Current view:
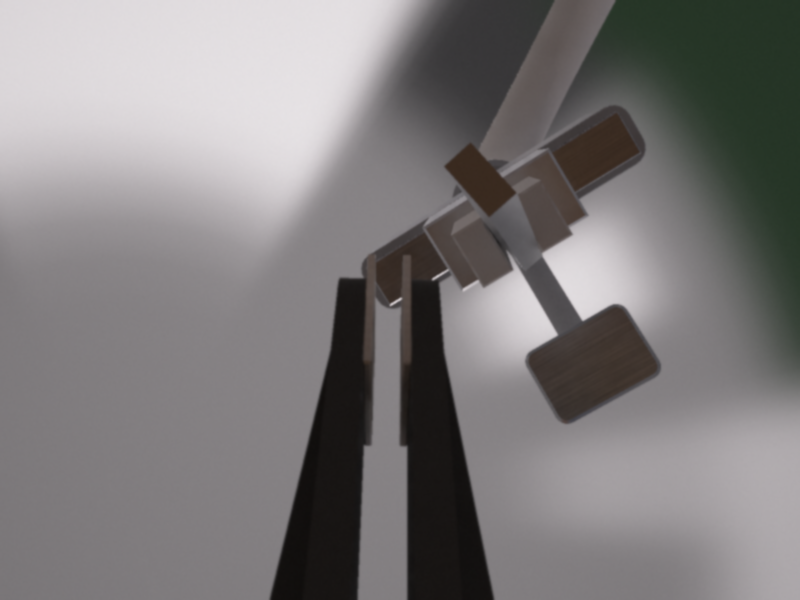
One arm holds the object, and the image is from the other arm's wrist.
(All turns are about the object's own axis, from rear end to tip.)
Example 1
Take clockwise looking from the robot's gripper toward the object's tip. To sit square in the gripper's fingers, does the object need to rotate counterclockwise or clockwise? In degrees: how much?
Counterclockwise, 10°
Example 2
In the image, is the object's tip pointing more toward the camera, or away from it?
Toward
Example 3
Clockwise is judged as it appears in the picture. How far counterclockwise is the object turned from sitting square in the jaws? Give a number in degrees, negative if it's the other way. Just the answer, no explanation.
10
